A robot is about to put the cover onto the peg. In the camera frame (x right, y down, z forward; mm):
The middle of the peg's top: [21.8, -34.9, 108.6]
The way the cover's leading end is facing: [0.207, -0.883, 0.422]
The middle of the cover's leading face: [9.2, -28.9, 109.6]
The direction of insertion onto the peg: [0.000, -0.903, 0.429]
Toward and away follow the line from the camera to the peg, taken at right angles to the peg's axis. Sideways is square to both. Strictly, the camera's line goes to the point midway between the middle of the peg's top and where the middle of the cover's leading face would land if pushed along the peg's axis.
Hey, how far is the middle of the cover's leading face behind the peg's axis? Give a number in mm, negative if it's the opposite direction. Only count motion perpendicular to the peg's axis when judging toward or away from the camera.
1

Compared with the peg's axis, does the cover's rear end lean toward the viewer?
Yes

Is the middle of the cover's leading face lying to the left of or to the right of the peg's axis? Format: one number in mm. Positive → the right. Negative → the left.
-13

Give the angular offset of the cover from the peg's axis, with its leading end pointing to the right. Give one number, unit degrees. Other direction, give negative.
12
